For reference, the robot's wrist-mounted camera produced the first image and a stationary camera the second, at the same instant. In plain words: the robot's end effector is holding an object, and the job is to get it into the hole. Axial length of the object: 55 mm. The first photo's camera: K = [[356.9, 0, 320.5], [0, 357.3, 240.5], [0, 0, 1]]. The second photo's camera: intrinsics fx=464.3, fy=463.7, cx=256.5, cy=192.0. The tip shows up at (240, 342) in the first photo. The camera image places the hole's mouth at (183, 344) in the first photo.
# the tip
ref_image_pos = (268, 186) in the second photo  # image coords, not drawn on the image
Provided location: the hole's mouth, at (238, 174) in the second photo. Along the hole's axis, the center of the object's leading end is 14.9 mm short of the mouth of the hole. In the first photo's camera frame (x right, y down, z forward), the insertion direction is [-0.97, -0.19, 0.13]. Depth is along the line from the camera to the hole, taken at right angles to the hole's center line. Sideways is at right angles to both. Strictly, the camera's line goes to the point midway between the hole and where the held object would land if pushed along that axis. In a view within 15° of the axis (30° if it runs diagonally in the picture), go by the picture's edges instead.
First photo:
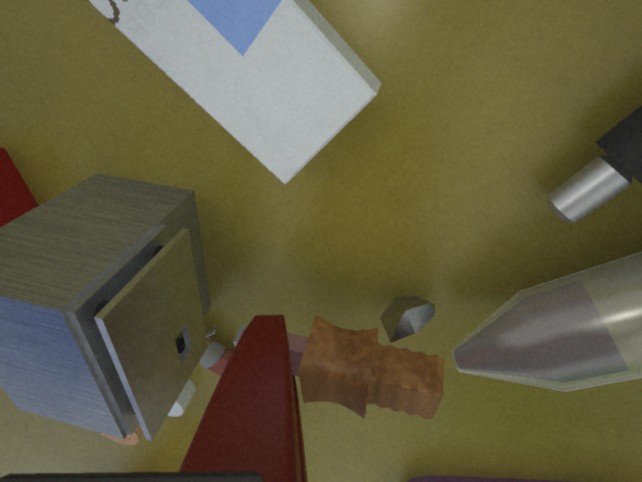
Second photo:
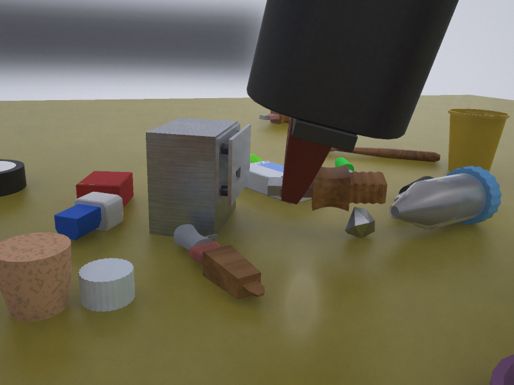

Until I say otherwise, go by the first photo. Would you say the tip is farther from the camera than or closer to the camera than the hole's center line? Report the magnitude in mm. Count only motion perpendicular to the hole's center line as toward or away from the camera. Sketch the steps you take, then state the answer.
The first photo: tip at (240, 342), hole at (183, 344)
The second photo: tip at (268, 186), hole at (238, 174)
Let g be the gap along the axis, d the offset away from the first photo's camera, and s the offset downward in the first photo
s ≈ -3.9 mm
In the first photo it looks 14.6 mm out along the axis: 0.91 g + 0.41 d + 0.01 s = 14.6
In the second photo it looks 4.5 mm across the axis (down is positive): 0.77 d - 0.64 s = 4.5
Solving: g = 14.9 mm, d = 2.6 mm
=> farther, 2.6 mm

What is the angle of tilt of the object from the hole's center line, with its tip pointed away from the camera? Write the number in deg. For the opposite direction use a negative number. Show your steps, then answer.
If it were straight, the object would be seen about 74° from end-on
It's seen about 69° from end-on
Its tail end leans 74 - 69 = 5° closer to the camera, so its tip points farther from the camera
=> 5

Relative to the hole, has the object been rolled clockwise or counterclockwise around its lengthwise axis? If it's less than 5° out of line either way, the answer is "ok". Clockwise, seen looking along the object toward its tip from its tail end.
counterclockwise
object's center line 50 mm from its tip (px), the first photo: (419, 384)
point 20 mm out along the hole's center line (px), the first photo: (251, 360)
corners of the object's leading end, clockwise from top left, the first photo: (240, 326), (246, 344), (239, 359), (233, 341)
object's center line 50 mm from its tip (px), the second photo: (374, 187)
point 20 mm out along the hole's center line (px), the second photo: (279, 177)
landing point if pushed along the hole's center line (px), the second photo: (238, 183)
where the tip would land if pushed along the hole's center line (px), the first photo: (191, 331)
